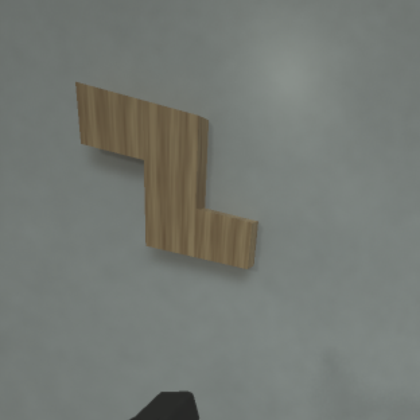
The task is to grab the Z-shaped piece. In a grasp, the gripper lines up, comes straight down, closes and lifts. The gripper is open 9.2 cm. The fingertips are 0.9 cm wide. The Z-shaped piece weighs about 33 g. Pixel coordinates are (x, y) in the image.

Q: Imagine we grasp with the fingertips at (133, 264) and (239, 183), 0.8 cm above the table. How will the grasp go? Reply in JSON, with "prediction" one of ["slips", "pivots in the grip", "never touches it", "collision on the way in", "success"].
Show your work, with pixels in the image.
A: Way in: clear.
The fingers overlap it by 0.5 cm from their tips.
Width at the pads: 4.8 cm
Once gripped, the pads press on it about 20° from head-on.
Weight: about 33 g
Center of mass: (176, 185), 2.4 cm horizontally from the middle of where it's gripped
The pads can hold that.
Answer: {"prediction": "success"}
